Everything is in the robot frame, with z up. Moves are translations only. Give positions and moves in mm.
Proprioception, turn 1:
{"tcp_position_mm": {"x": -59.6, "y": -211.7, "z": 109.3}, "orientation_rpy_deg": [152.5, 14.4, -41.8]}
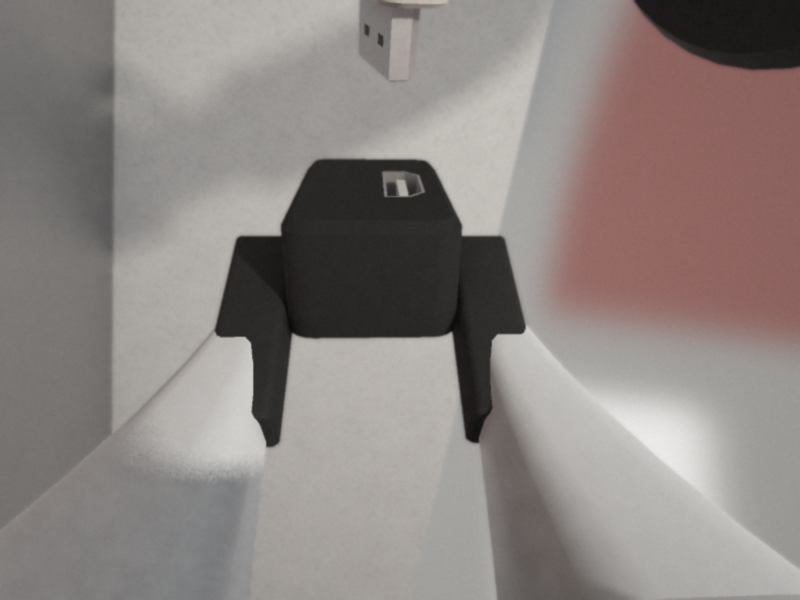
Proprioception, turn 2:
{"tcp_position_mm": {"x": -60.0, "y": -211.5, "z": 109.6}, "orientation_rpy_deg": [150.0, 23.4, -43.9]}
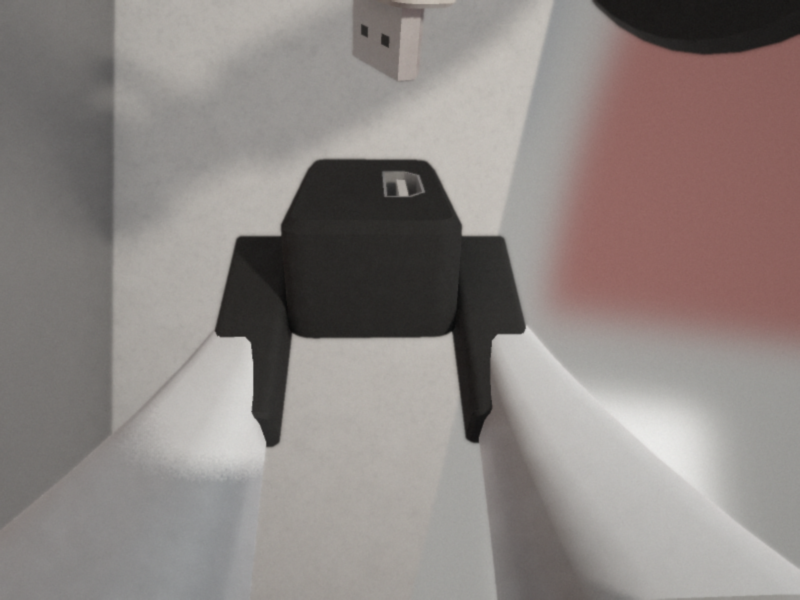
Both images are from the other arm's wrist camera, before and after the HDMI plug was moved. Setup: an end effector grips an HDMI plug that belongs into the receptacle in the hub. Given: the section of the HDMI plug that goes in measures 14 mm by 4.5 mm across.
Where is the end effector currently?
{"x": -60.0, "y": -211.5, "z": 109.6}

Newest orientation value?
[150.0, 23.4, -43.9]

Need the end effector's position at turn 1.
{"x": -59.6, "y": -211.7, "z": 109.3}
